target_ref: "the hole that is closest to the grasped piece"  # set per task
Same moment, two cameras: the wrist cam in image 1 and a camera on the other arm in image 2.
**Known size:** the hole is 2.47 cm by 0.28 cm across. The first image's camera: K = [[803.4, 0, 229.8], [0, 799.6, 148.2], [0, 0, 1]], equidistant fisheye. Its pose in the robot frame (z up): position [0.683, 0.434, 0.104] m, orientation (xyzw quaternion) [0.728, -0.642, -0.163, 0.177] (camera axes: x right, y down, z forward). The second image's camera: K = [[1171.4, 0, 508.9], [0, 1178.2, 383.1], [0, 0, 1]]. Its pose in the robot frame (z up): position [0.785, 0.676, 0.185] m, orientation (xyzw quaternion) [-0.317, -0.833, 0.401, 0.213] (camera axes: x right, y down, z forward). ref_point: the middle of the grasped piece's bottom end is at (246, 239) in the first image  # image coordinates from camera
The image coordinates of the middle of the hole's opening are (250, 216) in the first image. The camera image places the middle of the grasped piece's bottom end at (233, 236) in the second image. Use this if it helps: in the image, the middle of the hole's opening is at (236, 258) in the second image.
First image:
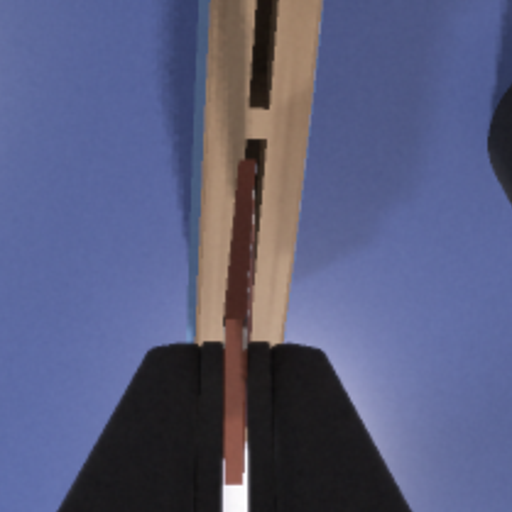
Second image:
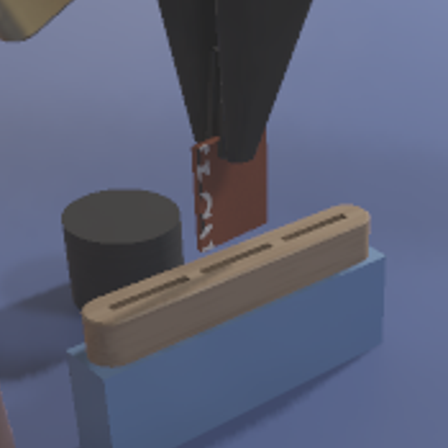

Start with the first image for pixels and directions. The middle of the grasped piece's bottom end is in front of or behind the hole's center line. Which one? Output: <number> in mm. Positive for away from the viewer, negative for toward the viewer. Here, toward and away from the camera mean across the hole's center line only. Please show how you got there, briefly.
The first image: leading end at (246, 239), hole at (250, 216)
The second image: leading end at (233, 236), hole at (236, 258)
Let g be the gap along the axis, d the offset away from the first image's camera, and s the offset to the right in the first image
s ≈ -0.6 mm
In the first image it looks 3.1 mm out along the axis: 0.54 g + 0.84 d = 3.1
In the second image it looks 6.1 mm out along the axis: 0.86 g + 0.34 d + 0.38 s = 6.1
Solving: g = 7.9 mm, d = -1.4 mm
Answer: -1.4
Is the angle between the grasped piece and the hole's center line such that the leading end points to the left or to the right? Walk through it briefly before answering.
Leading end at (246, 239)
30 mm back along its center line: (235, 397)
If it were straight, that would be at (248, 403)
The difference has a component of 12.5 px to the left
At about 9.87 px/mm, that's 12.5 / 9.87 = 1.3 mm
Its rear end leans asin(1.3 / 30) = 2° that way, so its leading end points to the right
Answer: Right
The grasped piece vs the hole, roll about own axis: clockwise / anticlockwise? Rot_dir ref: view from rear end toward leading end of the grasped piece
Anticlockwise
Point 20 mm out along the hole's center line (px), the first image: (252, 305)
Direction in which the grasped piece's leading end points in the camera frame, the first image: [0.05, -0.44, 0.90]
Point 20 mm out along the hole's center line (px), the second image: (234, 195)
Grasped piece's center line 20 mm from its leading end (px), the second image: (231, 173)
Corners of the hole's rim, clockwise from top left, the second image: (198, 270), (267, 242), (273, 246), (204, 274)
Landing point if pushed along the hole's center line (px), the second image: (234, 260)
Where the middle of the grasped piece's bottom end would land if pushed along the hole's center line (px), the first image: (245, 207)
